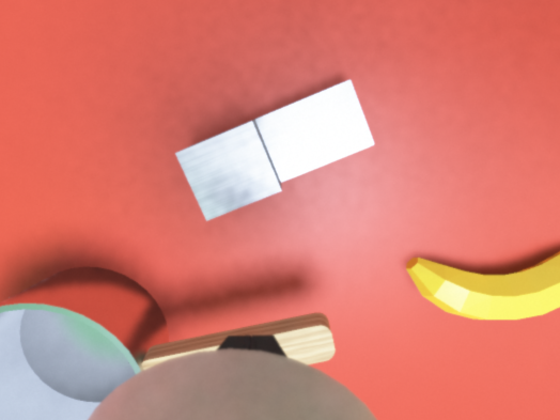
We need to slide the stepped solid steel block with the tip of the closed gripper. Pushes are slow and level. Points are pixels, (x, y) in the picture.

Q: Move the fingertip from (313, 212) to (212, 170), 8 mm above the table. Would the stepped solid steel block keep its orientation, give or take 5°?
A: No.

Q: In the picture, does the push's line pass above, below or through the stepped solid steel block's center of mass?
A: Below it

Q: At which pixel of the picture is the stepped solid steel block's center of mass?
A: (261, 153)
